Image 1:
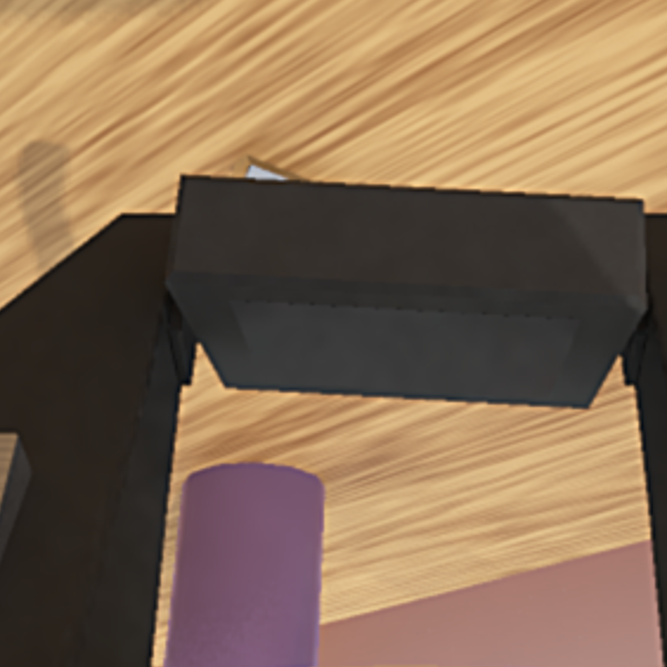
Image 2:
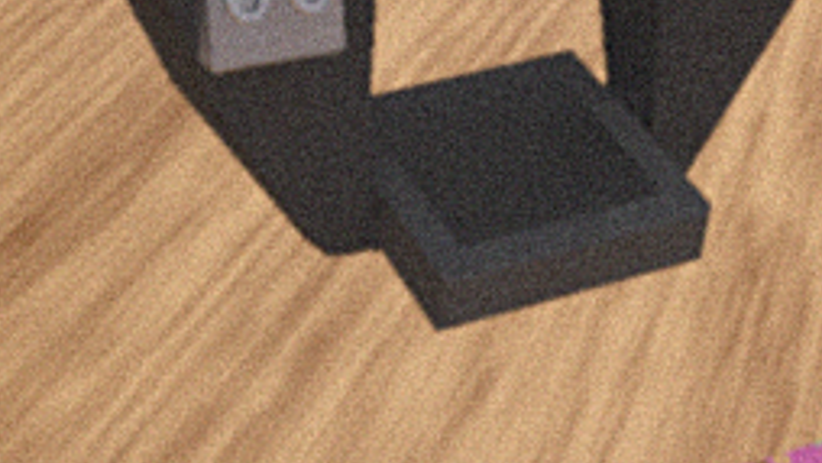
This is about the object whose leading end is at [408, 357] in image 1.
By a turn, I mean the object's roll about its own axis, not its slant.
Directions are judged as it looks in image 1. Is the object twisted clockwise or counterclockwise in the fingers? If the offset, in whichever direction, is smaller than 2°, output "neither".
Clockwise

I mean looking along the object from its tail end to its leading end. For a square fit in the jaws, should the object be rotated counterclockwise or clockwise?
Counterclockwise

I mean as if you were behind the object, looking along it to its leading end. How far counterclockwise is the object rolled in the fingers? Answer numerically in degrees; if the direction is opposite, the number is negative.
-3

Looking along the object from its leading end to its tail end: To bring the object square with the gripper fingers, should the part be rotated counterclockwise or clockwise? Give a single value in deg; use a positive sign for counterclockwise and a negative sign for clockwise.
-3
